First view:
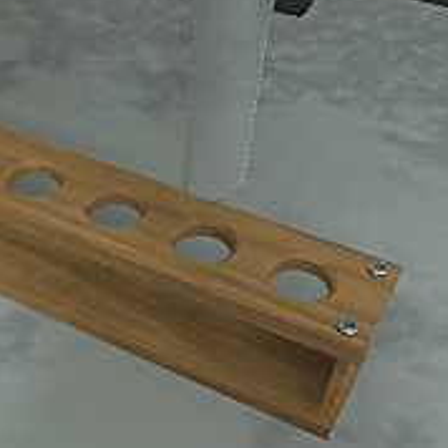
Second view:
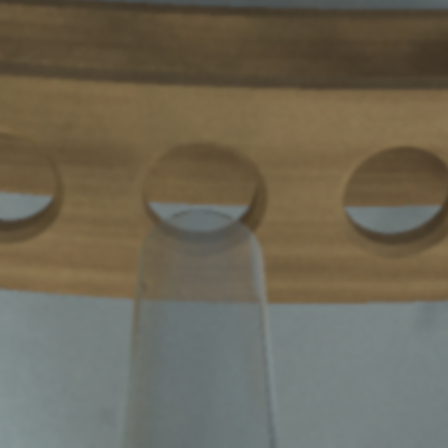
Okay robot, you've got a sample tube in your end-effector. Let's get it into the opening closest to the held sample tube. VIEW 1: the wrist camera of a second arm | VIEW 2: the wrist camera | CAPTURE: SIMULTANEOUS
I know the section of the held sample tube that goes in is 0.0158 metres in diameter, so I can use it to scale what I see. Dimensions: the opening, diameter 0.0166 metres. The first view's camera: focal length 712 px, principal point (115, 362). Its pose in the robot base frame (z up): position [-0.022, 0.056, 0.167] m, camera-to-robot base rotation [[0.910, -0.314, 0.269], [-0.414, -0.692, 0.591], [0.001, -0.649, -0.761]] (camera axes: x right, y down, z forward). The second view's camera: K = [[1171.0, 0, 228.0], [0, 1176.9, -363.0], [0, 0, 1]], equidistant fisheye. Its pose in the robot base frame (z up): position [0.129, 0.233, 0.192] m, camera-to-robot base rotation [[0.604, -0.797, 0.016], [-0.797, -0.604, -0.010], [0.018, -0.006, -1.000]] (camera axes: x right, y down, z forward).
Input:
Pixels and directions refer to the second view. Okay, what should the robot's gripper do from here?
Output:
It's lined up and straight, so push it straight in.
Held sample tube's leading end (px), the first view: (211, 185)
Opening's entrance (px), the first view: (203, 240)
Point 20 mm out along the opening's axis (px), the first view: (211, 179)
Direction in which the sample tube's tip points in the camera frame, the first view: [0.00, 0.65, 0.76]
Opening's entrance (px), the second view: (199, 199)
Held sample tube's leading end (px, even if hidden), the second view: (200, 259)
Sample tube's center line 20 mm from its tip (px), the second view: (199, 342)
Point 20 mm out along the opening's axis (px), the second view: (198, 267)
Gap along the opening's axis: 18.2 mm
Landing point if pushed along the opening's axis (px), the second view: (200, 197)
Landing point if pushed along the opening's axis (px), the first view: (205, 239)
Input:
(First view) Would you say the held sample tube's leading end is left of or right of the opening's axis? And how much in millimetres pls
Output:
0.3 mm right
